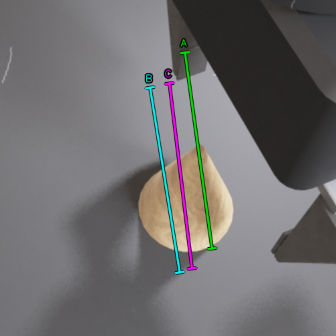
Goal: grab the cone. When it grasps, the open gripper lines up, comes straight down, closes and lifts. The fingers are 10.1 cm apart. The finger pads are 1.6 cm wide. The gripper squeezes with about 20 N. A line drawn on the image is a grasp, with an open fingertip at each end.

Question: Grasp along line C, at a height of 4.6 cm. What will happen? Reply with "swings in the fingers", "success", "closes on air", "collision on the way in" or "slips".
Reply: success
